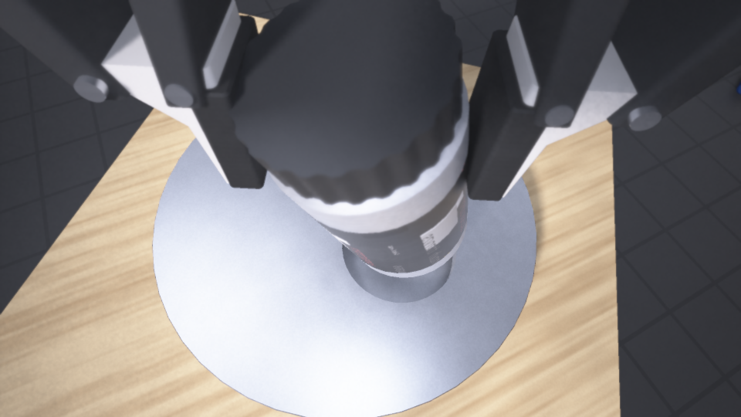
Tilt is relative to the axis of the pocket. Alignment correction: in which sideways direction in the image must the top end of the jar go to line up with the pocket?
Right

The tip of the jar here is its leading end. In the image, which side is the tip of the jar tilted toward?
Right

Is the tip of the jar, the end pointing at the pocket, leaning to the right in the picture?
Yes

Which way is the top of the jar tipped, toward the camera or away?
toward

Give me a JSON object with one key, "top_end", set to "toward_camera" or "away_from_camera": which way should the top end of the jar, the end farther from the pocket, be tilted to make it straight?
{"top_end": "away_from_camera"}

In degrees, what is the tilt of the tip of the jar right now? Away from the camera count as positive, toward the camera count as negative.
+10.2°

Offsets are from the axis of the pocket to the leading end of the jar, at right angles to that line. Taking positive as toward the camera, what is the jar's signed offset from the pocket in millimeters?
-2 mm
